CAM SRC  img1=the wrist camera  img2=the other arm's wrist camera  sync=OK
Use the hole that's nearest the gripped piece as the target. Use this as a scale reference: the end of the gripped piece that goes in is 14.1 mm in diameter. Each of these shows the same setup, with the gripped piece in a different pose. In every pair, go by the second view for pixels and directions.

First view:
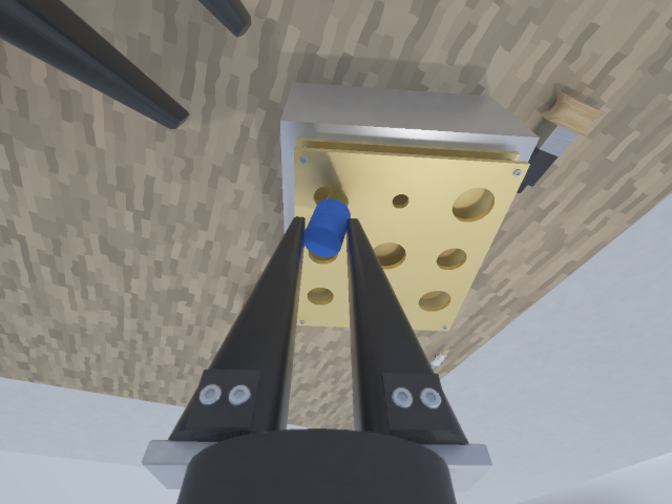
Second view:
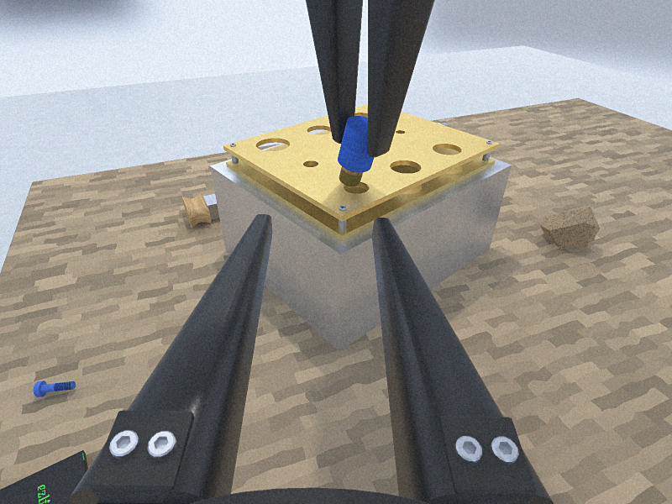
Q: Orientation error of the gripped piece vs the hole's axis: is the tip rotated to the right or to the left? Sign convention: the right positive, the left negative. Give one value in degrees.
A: -12
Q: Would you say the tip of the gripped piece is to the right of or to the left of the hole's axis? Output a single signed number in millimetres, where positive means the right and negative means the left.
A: -4.6
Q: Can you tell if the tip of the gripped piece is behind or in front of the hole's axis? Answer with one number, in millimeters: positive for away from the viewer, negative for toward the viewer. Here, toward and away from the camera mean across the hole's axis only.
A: 5.5
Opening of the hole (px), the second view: x=356, y=187
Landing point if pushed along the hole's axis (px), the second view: x=349, y=183

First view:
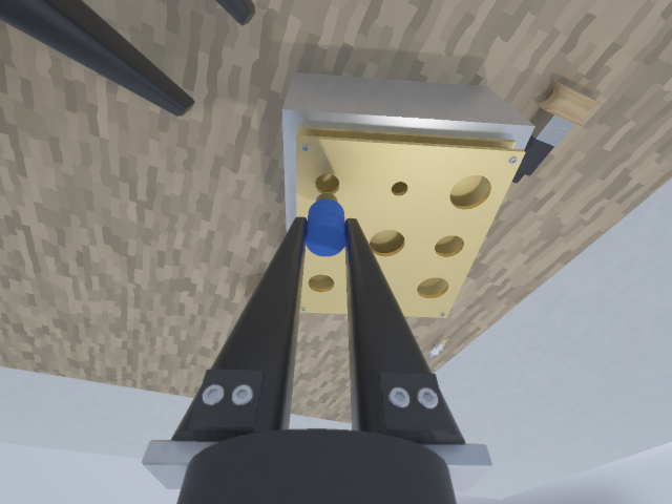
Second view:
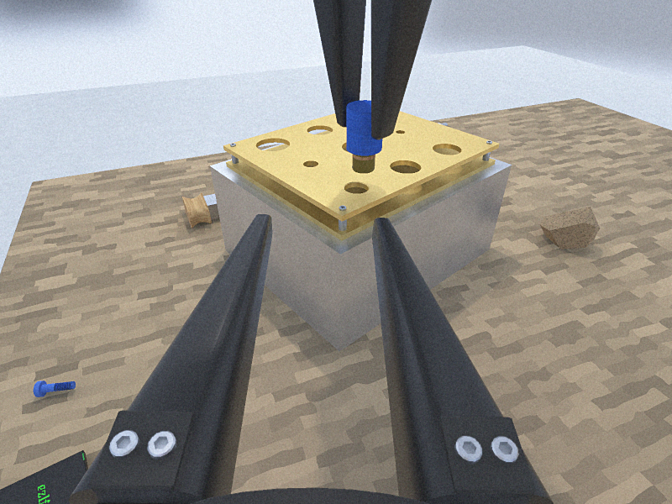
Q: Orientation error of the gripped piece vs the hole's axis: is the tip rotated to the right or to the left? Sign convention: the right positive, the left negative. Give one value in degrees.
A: 0
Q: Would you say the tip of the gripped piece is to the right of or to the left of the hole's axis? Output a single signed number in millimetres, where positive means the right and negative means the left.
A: 3.9
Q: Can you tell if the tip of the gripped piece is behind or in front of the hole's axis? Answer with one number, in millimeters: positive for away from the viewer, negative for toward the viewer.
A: 3.9
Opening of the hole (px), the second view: x=356, y=187
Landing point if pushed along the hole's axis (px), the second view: x=362, y=184

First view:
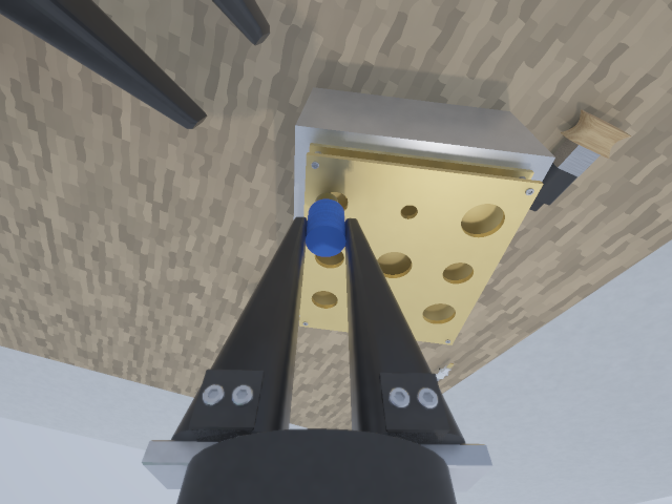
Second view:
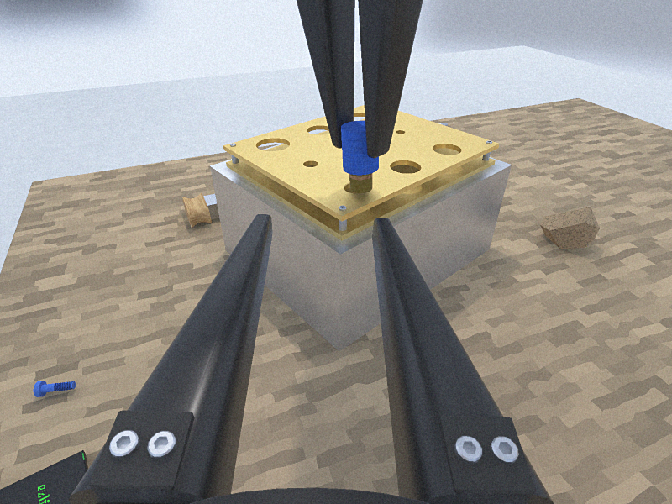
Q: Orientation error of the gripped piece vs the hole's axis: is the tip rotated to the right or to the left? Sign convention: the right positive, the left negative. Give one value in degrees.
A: 3
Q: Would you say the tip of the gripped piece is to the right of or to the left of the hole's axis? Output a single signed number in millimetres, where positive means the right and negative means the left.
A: 3.1
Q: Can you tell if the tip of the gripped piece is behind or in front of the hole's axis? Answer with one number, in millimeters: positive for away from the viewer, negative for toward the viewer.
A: -4.8
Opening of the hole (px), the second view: x=356, y=187
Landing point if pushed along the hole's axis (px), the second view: x=361, y=191

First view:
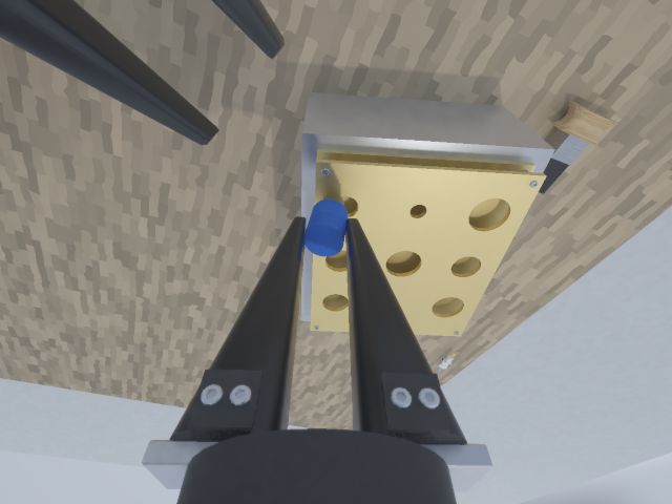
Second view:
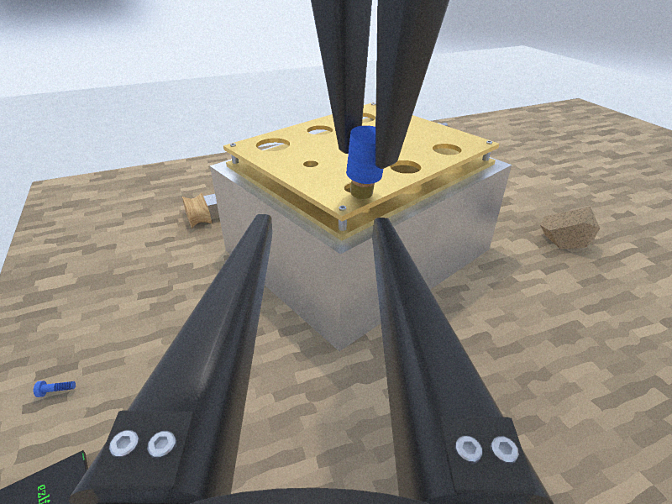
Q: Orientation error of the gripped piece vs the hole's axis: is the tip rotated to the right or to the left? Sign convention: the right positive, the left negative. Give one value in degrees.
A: -5
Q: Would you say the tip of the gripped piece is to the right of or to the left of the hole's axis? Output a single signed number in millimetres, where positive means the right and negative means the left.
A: 3.2
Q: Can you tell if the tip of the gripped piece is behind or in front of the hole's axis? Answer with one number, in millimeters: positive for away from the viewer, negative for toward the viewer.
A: -8.7
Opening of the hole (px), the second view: x=356, y=187
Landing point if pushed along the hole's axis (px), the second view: x=361, y=194

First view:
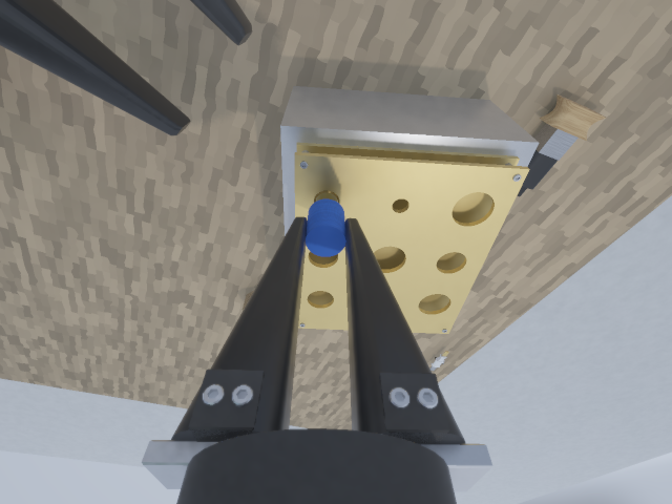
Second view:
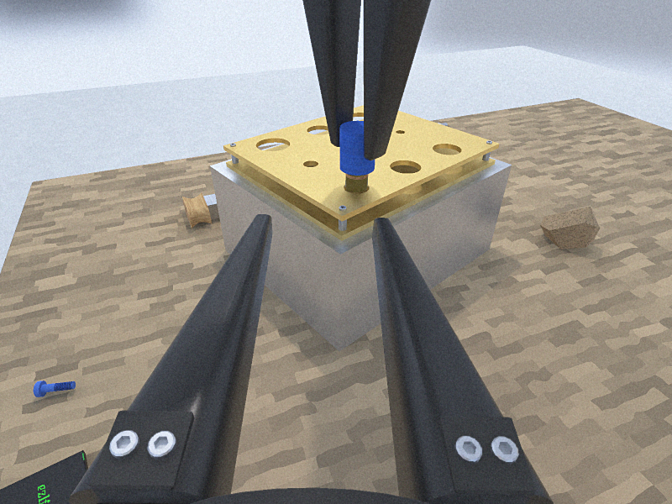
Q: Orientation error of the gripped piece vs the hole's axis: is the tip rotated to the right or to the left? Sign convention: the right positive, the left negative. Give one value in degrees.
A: 0
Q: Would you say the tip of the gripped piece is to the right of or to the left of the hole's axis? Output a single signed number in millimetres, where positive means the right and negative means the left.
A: 0.0
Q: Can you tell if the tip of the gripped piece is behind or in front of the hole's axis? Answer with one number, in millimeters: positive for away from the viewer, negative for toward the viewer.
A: 0.0
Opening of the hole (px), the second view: x=356, y=187
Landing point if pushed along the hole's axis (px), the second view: x=356, y=187

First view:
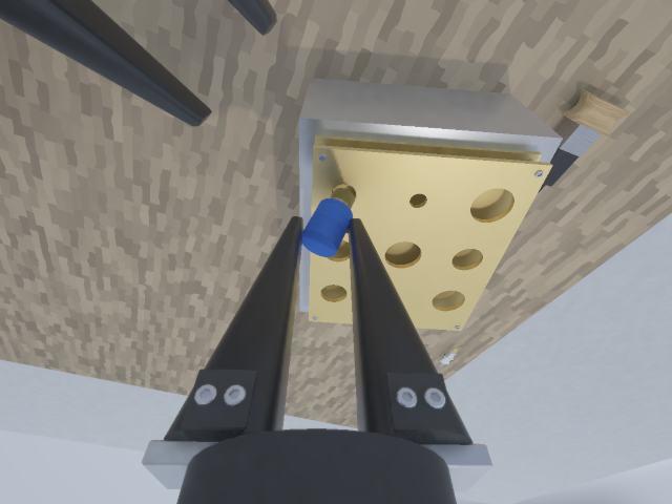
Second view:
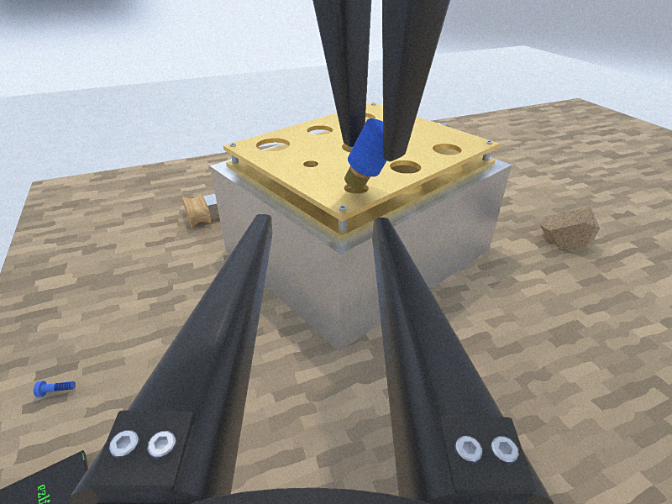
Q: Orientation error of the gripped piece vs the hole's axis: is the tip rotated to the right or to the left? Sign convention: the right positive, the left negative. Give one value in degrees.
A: -24
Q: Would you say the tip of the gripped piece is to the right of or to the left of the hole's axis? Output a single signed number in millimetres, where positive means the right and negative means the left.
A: -1.5
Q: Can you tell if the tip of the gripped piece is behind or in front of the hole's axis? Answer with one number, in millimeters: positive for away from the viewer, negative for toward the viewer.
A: -1.4
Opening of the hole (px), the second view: x=356, y=187
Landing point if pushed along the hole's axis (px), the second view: x=353, y=188
